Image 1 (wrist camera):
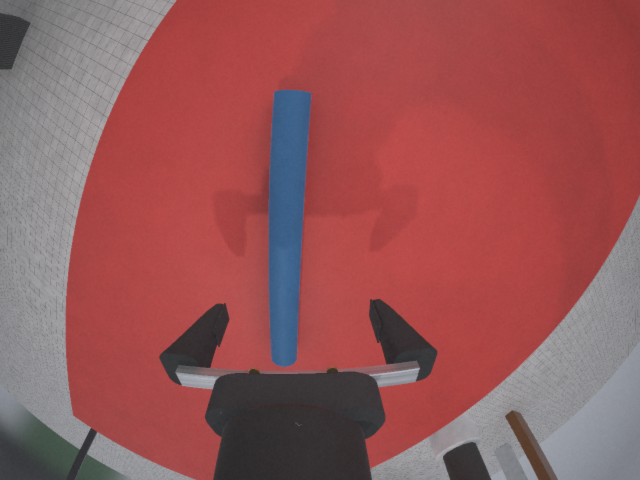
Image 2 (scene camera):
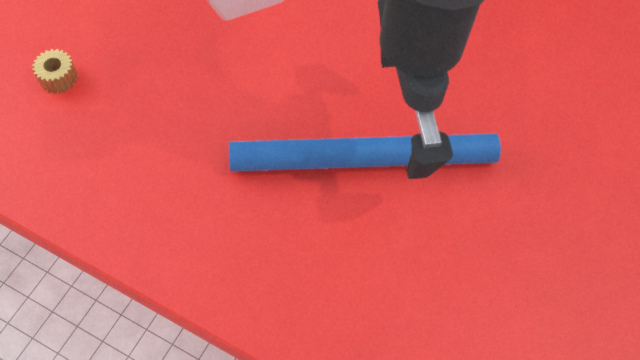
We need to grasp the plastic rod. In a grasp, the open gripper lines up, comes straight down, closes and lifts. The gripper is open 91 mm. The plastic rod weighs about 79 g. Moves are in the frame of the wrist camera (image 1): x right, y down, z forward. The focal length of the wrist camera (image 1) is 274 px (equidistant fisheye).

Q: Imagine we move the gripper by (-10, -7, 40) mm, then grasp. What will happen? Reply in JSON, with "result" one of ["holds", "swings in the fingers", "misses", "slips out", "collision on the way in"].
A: {"result": "holds"}

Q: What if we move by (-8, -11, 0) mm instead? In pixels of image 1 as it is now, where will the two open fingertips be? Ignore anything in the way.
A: (215, 293) and (357, 290)

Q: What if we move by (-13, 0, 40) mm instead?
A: (228, 297) and (343, 295)
